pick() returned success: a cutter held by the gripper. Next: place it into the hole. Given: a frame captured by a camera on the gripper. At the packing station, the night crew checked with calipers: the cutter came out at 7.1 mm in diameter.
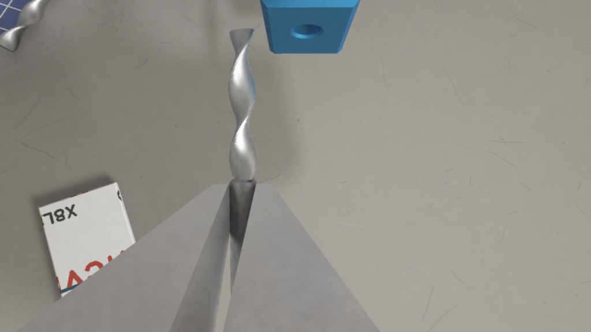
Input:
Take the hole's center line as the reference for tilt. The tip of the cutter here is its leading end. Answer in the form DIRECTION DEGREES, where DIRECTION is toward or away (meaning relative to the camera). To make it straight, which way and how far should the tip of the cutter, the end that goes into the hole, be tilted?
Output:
away 2

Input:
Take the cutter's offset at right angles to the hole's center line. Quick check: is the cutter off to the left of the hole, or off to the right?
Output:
It's off to the left.

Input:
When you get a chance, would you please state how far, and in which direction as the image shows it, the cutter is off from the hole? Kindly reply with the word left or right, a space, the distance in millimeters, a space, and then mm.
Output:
left 16.9 mm

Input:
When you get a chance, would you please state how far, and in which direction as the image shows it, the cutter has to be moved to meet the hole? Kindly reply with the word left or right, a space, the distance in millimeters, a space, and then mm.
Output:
right 16.9 mm
